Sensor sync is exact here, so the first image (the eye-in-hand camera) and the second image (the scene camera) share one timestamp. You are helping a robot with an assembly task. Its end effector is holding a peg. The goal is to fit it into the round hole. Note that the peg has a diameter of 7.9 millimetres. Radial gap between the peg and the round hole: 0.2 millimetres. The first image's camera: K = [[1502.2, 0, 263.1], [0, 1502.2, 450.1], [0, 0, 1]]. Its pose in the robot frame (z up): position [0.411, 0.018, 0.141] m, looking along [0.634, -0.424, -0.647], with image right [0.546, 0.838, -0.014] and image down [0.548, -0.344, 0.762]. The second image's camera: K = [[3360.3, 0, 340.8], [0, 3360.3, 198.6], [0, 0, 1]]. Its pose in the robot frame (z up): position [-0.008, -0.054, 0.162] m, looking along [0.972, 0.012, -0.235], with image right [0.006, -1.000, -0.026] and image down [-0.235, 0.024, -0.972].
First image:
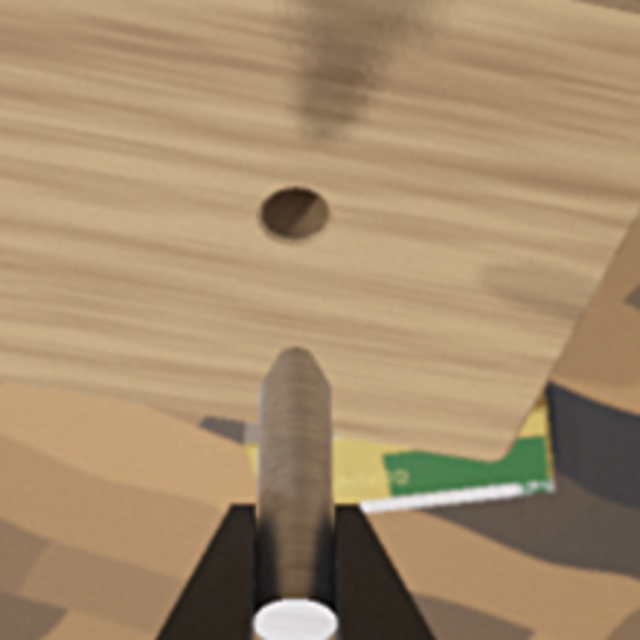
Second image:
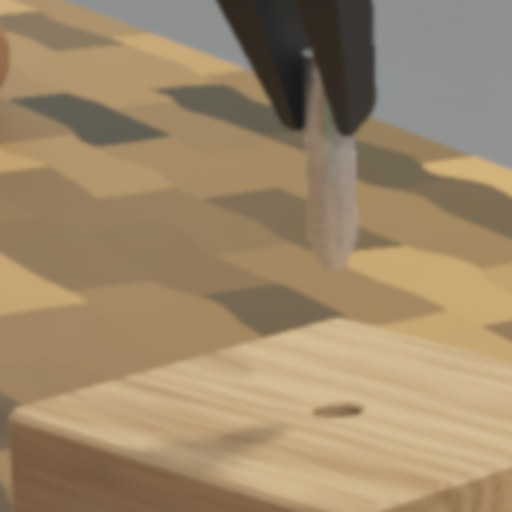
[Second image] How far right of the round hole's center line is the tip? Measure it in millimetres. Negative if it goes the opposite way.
0.1

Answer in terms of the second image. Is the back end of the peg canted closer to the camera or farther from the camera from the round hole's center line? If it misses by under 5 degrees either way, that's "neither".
neither
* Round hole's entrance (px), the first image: [295, 216]
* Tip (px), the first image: [295, 360]
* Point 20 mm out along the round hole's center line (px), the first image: [295, 334]
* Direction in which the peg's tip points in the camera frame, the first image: [0.01, -0.76, 0.65]
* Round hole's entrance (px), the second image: [336, 409]
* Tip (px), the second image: [333, 266]
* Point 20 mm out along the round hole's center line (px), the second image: [333, 290]
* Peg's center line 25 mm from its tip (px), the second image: [329, 114]
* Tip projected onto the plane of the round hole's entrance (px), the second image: [337, 409]
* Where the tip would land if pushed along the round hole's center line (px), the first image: [295, 217]

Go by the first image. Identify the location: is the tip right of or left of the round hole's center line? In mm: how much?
0.0 mm
